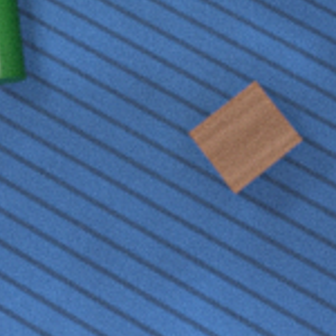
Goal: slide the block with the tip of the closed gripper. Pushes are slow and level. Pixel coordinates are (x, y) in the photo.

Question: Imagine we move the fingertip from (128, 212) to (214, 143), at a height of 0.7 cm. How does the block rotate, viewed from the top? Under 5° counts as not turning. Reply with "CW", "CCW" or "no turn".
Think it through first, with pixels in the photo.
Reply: In the photo, it goes mostly right.
The center of mass is at (245, 137).
The push's line passes above the center of mass.
Pushing right, above the center of mass, turns it clockwise.
Answer: CW
